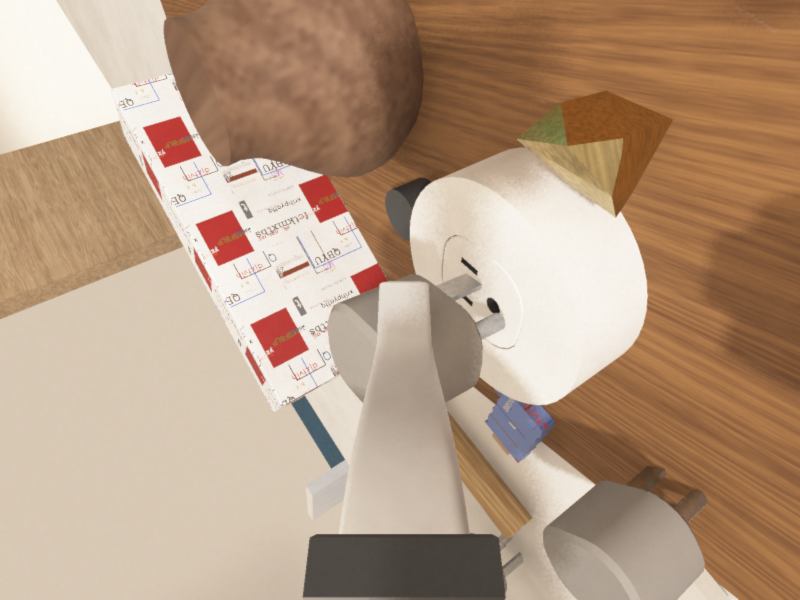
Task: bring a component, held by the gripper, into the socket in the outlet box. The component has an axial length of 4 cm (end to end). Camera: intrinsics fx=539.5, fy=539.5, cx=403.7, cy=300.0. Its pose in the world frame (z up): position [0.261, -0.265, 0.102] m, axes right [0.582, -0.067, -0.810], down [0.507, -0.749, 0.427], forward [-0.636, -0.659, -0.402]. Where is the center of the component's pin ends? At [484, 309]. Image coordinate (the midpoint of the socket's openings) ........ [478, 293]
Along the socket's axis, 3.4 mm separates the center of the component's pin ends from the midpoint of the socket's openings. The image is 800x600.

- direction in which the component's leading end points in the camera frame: [0.80, -0.33, 0.50]
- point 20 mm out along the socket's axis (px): [421, 325]
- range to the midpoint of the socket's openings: 15.2 cm
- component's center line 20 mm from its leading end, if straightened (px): [425, 343]
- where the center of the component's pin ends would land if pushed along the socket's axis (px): [494, 303]

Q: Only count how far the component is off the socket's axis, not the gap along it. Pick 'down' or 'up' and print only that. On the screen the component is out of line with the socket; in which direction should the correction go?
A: up

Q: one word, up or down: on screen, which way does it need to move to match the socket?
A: up

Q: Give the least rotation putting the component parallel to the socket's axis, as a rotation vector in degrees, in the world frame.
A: [8, -1, 0]

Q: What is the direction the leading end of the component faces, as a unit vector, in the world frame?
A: [-0.02, -0.13, -0.99]

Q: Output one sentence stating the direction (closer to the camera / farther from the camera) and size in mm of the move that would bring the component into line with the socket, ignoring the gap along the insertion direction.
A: Move it 4.1 mm farther from the camera.

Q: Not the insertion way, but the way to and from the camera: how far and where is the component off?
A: 4.1 mm too close to the camera

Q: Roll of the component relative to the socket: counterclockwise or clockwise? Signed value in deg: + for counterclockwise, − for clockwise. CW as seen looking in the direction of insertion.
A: 7

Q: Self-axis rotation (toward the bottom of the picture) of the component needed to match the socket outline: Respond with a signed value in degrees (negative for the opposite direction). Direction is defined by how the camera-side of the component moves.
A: 7

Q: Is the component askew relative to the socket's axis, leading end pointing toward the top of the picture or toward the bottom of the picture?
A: down

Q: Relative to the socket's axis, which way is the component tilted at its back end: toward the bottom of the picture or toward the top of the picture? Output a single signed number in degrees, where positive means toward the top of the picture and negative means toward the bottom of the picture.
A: 4

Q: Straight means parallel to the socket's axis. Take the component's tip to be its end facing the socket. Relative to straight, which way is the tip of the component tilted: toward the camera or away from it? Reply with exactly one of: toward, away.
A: away
